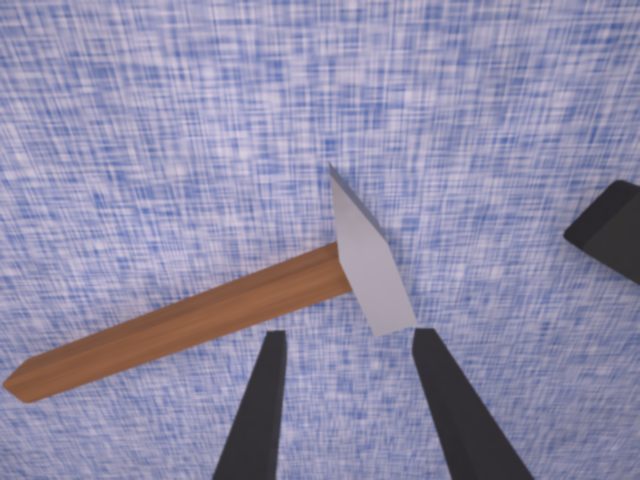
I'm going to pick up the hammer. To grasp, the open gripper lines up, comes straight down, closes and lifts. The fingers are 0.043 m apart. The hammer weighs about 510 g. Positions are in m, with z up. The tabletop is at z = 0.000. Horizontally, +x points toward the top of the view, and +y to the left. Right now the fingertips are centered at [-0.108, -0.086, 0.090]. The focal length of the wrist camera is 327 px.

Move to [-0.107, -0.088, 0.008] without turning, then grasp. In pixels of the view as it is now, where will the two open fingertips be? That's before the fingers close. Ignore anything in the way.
[302, 232] and [378, 231]

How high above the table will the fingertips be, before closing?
0.008 m

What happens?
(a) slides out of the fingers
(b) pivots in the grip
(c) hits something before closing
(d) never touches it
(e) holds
c

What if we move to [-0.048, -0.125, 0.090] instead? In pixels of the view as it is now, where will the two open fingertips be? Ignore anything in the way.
[428, 166] and [595, 164]
